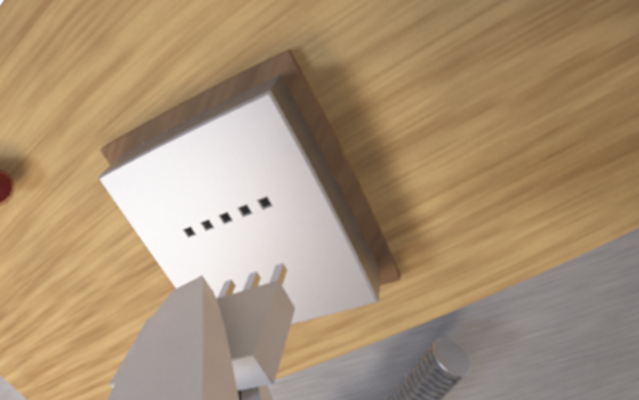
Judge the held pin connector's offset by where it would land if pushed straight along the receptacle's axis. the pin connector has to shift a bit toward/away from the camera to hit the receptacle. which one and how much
away, 11.5 mm
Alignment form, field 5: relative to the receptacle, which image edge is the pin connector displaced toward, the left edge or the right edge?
Right edge
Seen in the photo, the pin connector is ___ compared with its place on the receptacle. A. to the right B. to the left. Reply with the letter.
A
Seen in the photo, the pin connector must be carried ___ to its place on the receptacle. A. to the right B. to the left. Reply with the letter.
B
